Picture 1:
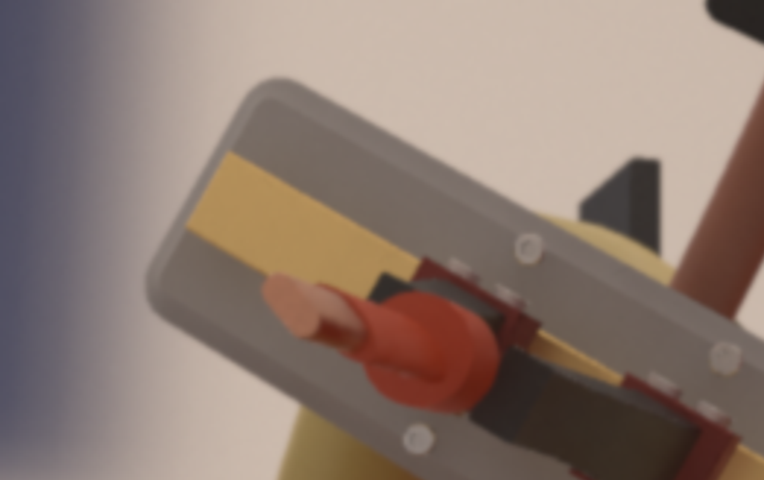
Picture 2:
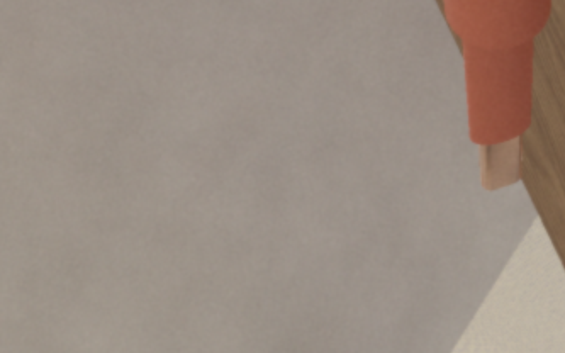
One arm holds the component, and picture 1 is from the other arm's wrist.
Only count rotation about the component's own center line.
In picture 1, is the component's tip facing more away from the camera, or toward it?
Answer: toward

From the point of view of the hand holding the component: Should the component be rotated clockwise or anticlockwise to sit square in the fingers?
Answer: clockwise
